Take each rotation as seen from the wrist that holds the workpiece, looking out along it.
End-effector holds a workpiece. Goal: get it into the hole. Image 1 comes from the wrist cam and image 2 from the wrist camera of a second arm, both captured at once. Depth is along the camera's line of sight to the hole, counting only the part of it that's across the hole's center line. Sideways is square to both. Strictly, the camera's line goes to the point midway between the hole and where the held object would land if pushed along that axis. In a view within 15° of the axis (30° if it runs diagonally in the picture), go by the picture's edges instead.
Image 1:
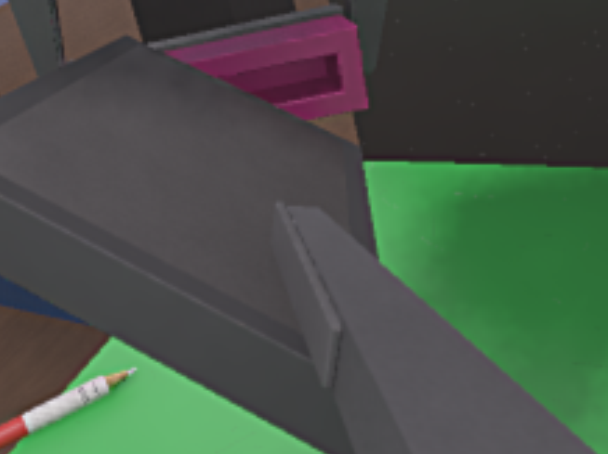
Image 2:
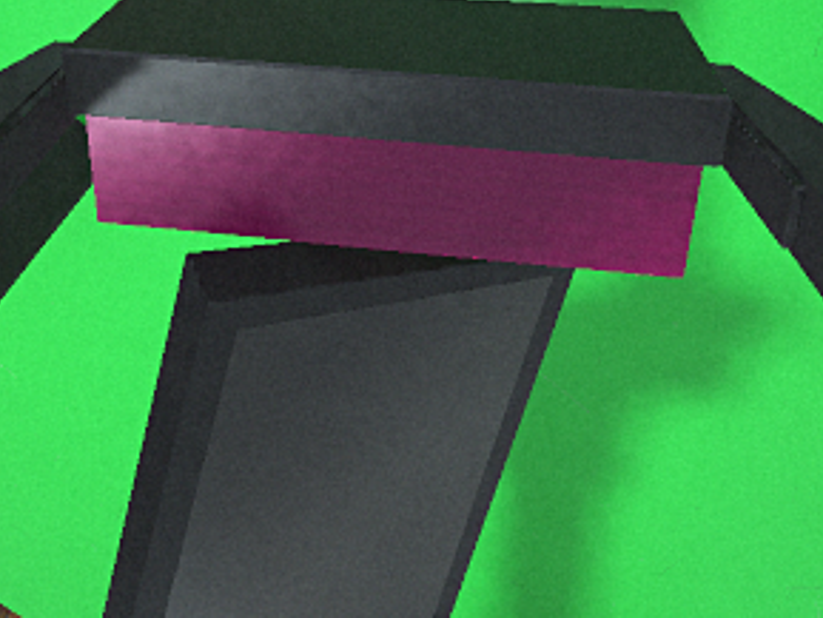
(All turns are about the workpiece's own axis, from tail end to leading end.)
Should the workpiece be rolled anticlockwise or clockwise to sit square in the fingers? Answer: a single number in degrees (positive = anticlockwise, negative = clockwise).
21

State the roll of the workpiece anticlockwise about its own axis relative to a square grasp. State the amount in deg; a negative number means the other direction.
-21
